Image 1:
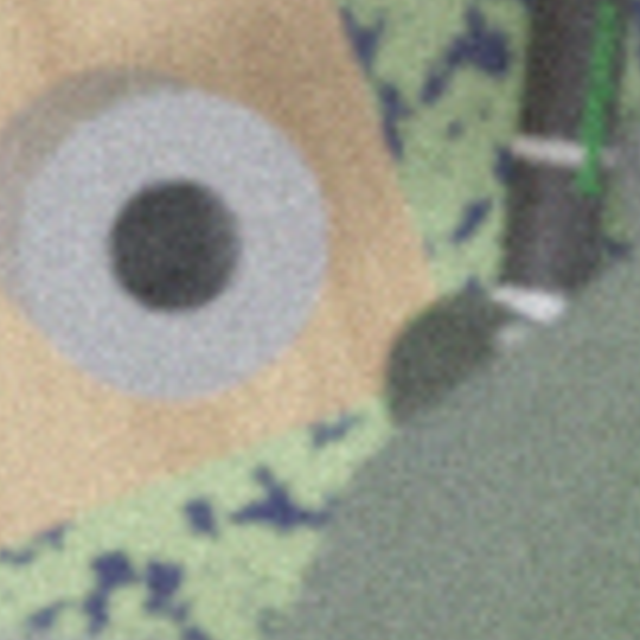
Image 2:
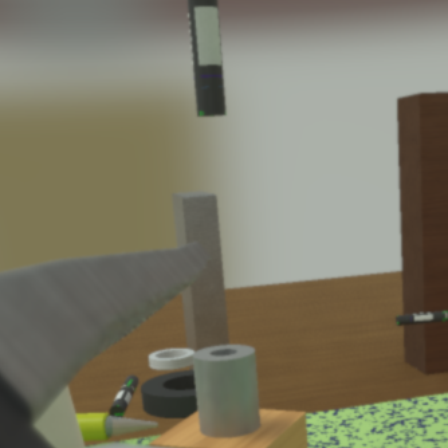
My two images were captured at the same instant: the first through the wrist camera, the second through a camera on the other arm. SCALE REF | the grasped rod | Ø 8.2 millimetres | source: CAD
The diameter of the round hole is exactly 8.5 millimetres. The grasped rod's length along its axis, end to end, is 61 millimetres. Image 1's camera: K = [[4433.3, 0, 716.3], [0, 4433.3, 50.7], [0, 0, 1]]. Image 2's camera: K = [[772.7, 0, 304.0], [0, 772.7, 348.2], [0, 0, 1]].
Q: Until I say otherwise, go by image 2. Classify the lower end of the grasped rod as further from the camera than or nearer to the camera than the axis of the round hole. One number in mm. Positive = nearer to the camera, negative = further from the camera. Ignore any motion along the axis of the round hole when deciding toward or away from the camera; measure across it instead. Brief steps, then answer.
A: Tip at [211, 115], round hole at [223, 352]
Gap along the axis ≈ 69.0 mm
Pushed straight in, it lands at [232, 352]
Its miss has a component of 1.0 px nearer to the camera
Scale that way ≈ 0.79 px/mm
Offset = 1.0 / 0.79 = 1.3 mm
=> 1.3
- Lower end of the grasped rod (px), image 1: [466, 380]
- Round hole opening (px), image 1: [175, 246]
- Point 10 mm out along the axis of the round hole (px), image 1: [202, 264]
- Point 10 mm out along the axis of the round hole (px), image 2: [221, 320]
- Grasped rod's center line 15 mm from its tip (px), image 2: [207, 59]
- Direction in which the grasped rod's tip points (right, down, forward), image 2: [0.05, 0.97, 0.24]
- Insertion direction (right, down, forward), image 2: [0.06, 0.97, 0.24]
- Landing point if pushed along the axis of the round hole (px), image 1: [218, 229]
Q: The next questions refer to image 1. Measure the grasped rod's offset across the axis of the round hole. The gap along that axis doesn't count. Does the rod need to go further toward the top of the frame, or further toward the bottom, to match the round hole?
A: Further toward the bottom
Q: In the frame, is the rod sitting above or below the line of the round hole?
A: Above
